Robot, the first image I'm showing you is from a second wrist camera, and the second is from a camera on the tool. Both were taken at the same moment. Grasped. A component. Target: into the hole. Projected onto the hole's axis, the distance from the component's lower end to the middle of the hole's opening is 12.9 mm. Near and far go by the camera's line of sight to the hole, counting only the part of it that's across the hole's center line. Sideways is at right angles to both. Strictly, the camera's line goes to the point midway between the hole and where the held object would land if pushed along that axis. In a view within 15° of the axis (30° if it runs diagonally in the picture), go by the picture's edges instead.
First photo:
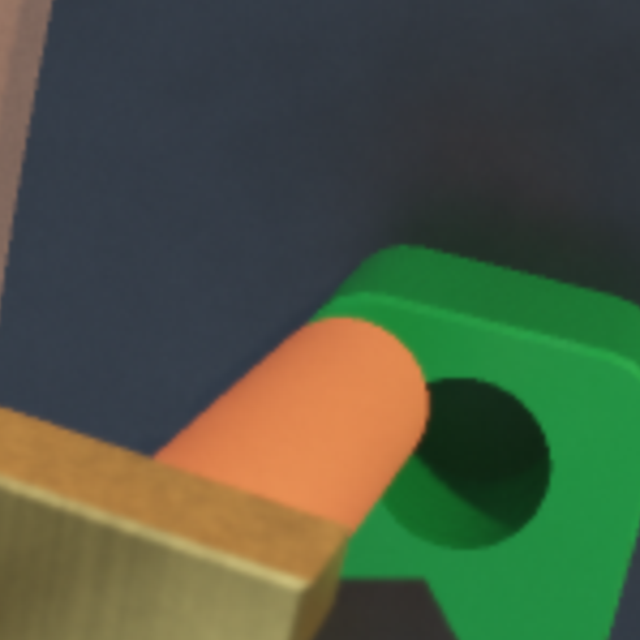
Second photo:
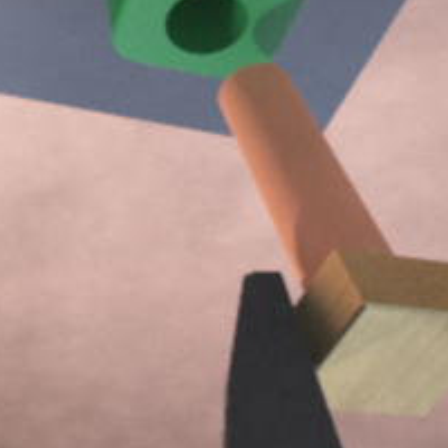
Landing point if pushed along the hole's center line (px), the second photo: [242, 57]
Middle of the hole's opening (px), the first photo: [460, 464]

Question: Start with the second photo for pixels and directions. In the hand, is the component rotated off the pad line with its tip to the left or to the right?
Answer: Left
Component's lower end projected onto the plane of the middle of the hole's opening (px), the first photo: [366, 368]
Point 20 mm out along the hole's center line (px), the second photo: [223, 76]
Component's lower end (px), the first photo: [346, 399]

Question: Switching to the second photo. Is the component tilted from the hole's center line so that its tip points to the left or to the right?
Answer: Left

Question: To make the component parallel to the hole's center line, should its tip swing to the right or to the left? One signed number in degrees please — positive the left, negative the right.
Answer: -6

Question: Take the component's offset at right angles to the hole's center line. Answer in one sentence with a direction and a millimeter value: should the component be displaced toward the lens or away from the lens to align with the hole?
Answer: It should be displaced 14.3 mm toward the lens.

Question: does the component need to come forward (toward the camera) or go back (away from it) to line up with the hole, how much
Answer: forward, 14.3 mm
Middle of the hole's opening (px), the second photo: [206, 22]
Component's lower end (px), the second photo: [254, 91]
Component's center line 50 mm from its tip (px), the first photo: [175, 589]
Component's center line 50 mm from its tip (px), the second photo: [346, 269]
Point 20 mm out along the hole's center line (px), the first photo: [438, 524]

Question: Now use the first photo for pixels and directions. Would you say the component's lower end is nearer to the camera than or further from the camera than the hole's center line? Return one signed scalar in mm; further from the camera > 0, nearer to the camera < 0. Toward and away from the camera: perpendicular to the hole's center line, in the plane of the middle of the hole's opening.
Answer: -5.1

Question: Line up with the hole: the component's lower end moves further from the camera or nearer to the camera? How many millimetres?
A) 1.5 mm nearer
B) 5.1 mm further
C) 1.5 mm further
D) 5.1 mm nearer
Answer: B
